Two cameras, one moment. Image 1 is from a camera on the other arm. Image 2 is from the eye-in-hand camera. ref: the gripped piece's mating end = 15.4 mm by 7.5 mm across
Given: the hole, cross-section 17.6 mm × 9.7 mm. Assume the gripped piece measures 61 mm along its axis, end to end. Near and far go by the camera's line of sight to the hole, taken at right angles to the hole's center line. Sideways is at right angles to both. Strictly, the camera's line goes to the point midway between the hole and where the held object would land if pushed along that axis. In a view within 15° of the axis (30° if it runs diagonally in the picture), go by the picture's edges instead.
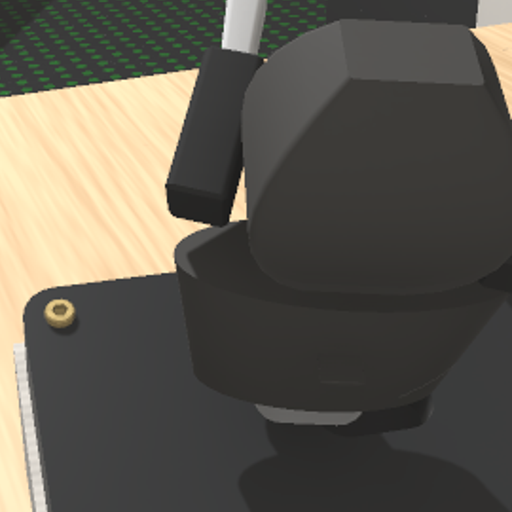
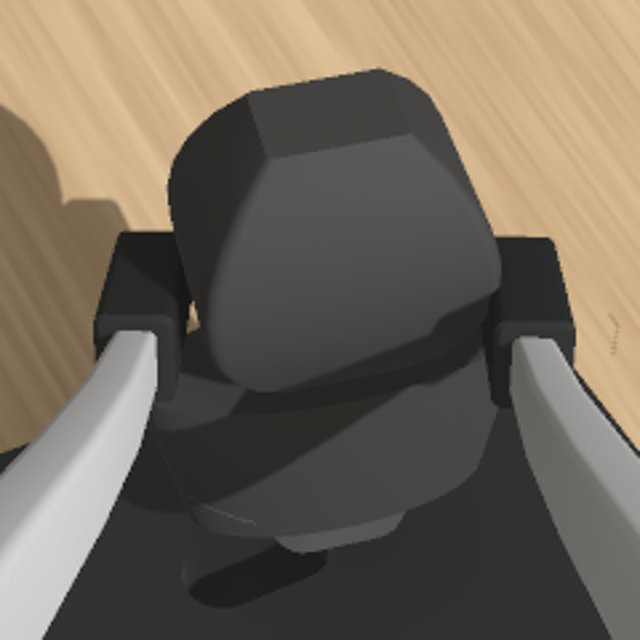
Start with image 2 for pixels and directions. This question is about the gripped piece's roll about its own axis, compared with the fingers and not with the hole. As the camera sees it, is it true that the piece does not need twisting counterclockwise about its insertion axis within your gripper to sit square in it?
Yes
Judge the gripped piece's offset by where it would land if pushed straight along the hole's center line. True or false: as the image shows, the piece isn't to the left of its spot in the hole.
True
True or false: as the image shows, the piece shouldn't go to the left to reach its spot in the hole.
False
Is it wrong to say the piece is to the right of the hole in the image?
No
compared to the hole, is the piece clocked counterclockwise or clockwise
clockwise
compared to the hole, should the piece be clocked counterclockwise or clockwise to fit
counterclockwise
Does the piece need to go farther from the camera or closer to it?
Closer to the camera, by 3.5 mm.
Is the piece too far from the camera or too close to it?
Too far from the camera, by 3.5 mm.
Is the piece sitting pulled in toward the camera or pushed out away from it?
Pushed out away from the camera, 3.5 mm.
